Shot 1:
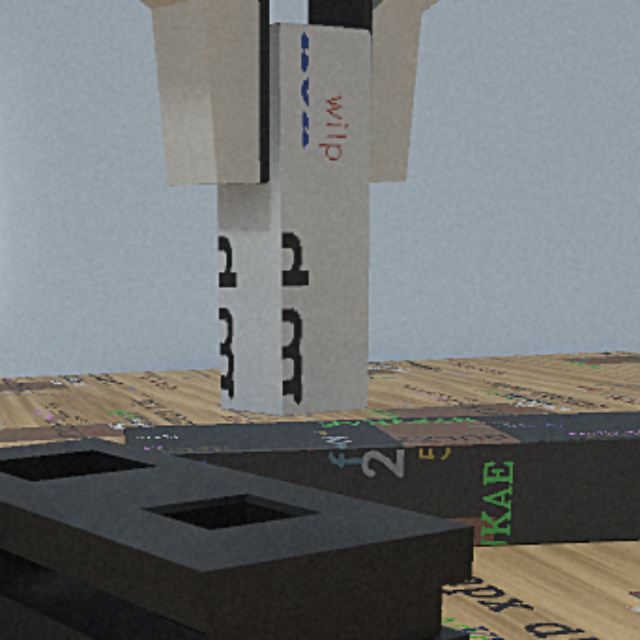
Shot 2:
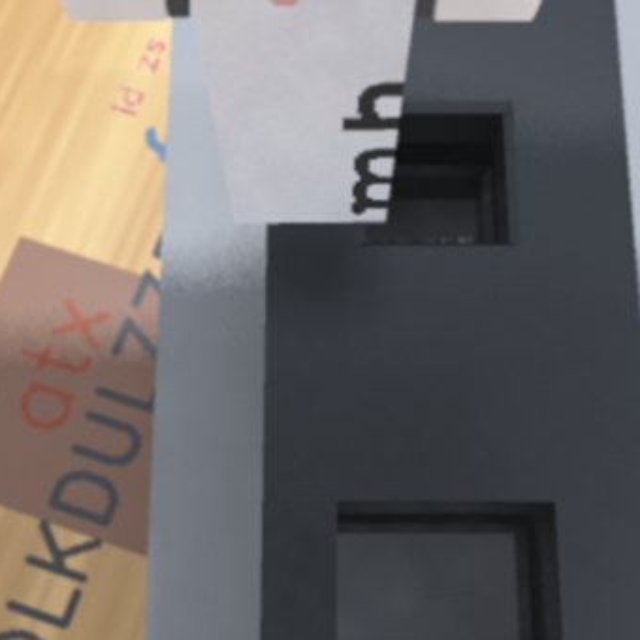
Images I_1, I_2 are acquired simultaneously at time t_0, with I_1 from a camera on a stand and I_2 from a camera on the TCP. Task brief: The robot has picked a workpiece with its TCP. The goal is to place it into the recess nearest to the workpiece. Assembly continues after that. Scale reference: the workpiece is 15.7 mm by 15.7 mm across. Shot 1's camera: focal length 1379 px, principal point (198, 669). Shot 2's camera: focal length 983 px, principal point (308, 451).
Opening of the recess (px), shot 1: (229, 510)
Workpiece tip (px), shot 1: (293, 409)
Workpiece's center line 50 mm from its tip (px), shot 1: (291, 49)
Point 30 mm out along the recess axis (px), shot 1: (227, 297)
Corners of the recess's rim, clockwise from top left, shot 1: (148, 508), (245, 495), (313, 512), (212, 528)
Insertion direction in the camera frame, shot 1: [0.02, 0.95, 0.31]
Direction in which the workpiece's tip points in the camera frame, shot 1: [0.02, 0.96, 0.28]
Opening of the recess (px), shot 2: (436, 171)
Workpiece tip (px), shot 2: (309, 154)
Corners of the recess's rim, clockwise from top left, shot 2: (364, 108), (504, 108), (511, 237), (365, 237)
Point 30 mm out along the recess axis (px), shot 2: (476, 1)
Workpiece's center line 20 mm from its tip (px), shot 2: (305, 36)
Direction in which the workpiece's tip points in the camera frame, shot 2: [0.02, 0.21, 0.98]
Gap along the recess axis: 12.9 mm
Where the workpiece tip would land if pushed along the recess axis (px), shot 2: (309, 211)
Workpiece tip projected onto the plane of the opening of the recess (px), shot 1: (293, 493)
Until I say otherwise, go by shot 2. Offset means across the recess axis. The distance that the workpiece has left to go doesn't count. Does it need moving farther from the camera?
Yes.
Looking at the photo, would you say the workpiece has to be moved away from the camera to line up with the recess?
Yes
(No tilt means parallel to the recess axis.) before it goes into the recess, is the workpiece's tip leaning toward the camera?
no
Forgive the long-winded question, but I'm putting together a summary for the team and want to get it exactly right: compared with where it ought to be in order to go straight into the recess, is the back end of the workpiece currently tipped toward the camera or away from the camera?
Toward
